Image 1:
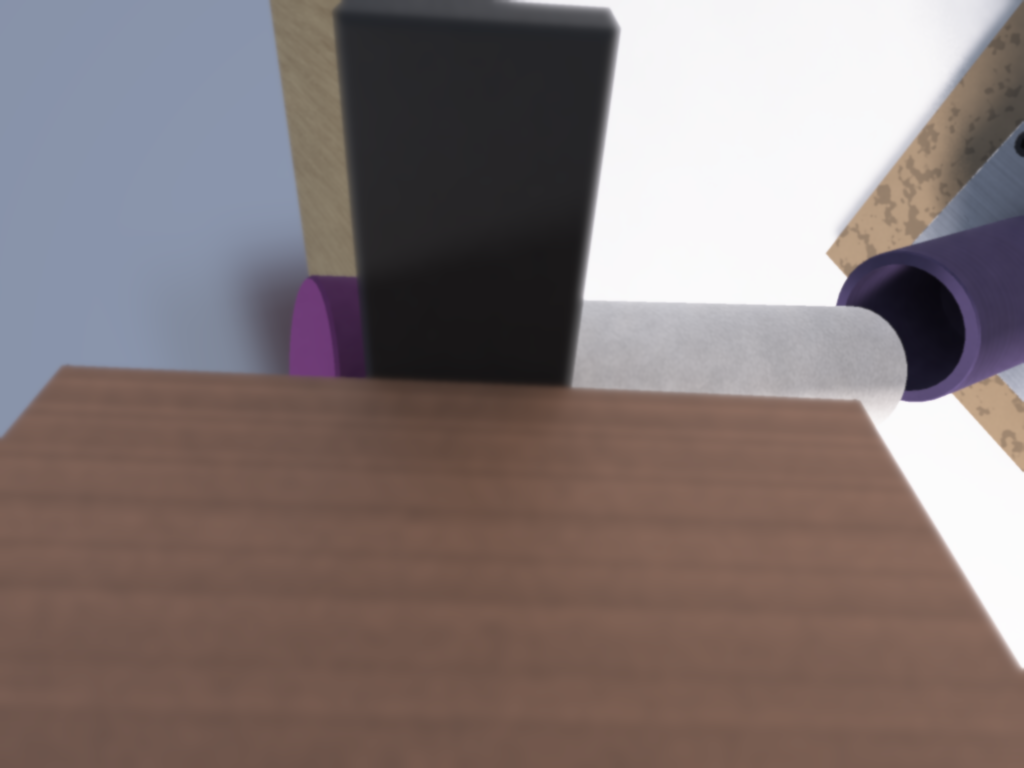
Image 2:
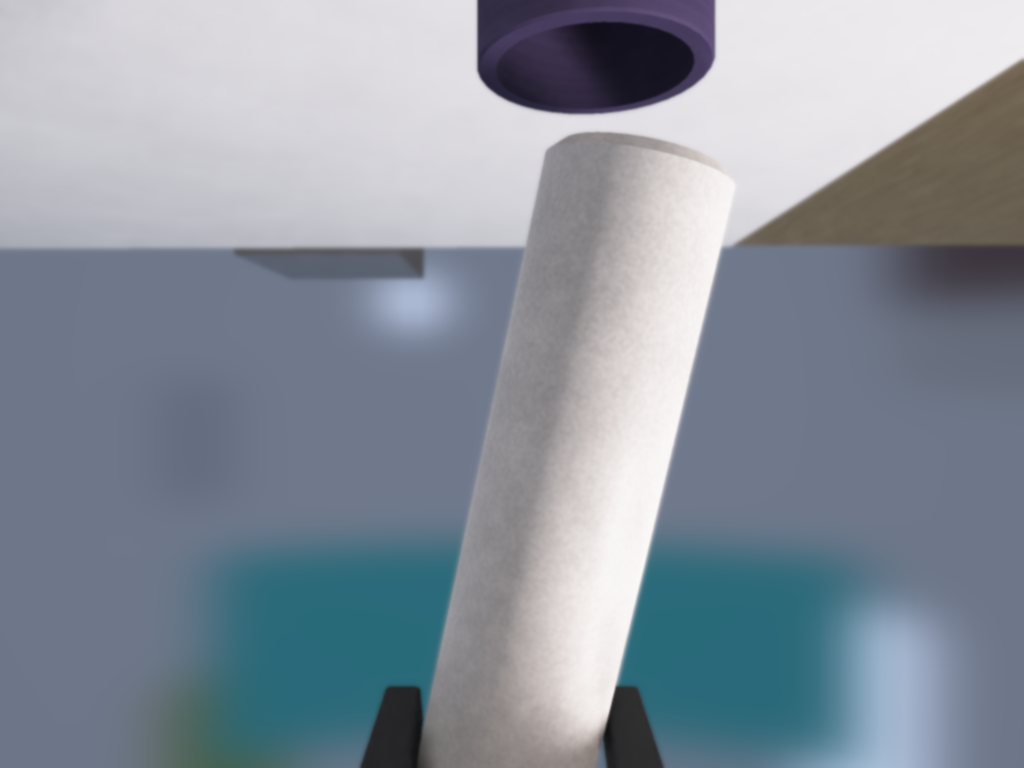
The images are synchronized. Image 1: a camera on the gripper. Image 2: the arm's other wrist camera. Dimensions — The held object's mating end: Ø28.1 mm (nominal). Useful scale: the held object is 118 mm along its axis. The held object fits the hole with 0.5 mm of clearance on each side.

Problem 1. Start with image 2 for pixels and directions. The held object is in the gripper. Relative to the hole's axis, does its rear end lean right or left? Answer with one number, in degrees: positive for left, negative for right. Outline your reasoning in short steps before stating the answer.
Leading end at (641, 158)
50 mm back along its center line: (567, 483)
If it were straight, that would be at (640, 497)
The difference has a component of 73.3 px left
At about 6.66 px/mm, that's 73.3 / 6.66 = 11.0 mm
Its rear end leans asin(11.0 / 50) = 13° that way, so its leading end points right
Answer: 13
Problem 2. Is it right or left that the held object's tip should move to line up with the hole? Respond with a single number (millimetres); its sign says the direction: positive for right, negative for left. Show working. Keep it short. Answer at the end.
Leading end at (641, 158), hole at (593, 71)
Gap along the axis ≈ 13.3 mm
Pushed straight in, it lands at (641, 68)
Its miss has a component of 47.6 px right
Scale that way ≈ 6.84 px/mm
Offset = 47.6 / 6.84 = 7.0 mm
Answer: -7.0
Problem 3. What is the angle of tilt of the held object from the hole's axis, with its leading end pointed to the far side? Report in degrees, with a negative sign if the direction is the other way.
-4
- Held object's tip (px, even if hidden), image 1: (852, 370)
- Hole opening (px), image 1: (899, 328)
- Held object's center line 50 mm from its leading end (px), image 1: (677, 376)
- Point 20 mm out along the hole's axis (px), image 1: (838, 349)
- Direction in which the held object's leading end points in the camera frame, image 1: [0.89, -0.03, 0.46]
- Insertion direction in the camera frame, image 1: [0.88, -0.26, 0.41]
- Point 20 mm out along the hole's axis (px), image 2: (593, 205)
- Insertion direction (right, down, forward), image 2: [0.00, -1.00, -0.01]
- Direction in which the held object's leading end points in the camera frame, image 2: [0.21, -0.97, -0.10]
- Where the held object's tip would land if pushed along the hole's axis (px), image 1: (891, 355)
